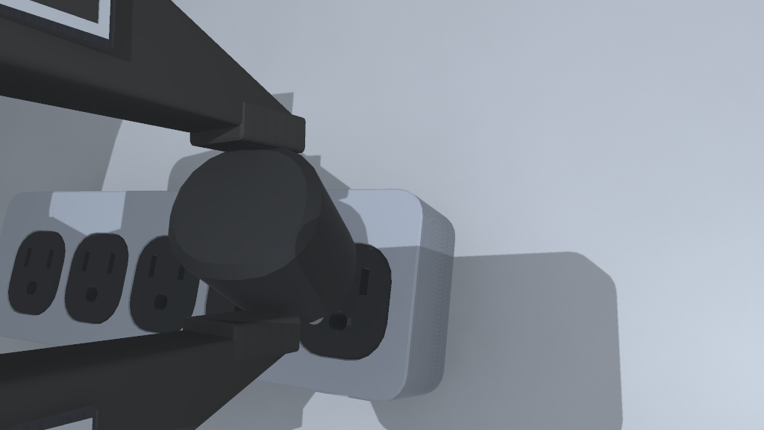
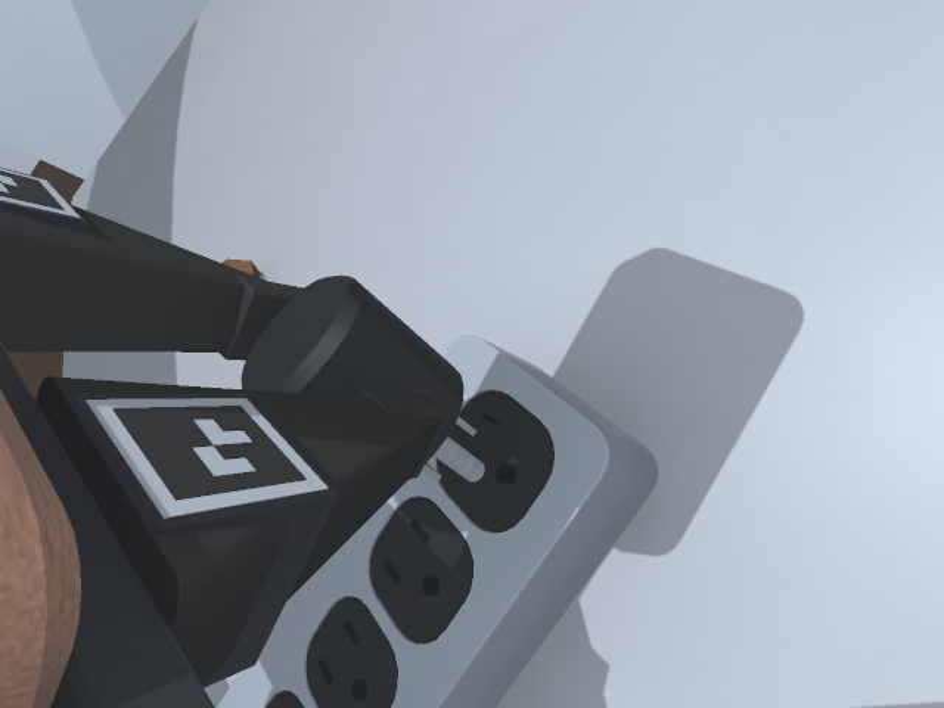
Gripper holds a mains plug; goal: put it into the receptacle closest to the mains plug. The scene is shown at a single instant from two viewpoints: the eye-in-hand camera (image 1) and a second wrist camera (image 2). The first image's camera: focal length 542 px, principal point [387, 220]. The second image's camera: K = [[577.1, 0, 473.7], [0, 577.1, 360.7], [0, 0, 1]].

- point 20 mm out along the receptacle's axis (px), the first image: [299, 291]
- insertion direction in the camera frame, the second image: [0.59, 0.27, 0.76]
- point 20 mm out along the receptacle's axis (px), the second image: [434, 444]
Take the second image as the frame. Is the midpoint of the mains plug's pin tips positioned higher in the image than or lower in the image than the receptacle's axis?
lower
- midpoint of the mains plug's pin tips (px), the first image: [318, 293]
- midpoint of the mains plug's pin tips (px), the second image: [463, 460]
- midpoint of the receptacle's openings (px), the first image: [340, 299]
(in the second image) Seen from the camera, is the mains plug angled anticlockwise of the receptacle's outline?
Yes
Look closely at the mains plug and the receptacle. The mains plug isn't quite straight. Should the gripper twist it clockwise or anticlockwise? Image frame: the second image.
clockwise
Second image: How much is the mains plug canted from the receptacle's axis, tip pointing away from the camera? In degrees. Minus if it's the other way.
-7
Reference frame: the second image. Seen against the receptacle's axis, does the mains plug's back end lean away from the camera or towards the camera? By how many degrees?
7° away
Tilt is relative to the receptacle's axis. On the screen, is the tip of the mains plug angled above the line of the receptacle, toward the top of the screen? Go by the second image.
No
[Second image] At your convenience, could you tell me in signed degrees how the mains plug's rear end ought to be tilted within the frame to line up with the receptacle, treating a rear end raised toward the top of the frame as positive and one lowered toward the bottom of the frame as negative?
-17°
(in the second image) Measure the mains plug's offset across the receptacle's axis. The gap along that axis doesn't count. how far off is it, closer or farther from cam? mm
farther, 2 mm
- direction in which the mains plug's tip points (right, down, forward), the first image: [0.17, 0.44, 0.88]
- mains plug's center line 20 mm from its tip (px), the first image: [292, 264]
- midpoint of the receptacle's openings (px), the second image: [490, 458]
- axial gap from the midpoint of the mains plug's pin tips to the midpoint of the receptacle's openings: 8 mm
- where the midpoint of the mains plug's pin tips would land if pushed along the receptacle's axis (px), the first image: [332, 296]
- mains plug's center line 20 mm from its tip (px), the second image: [403, 416]
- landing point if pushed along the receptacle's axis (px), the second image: [482, 465]
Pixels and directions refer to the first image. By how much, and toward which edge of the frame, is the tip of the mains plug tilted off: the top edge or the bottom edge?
15° toward the bottom edge
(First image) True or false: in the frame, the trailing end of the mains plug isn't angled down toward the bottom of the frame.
True
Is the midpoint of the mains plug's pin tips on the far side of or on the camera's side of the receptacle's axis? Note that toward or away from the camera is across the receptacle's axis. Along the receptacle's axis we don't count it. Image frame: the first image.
far side
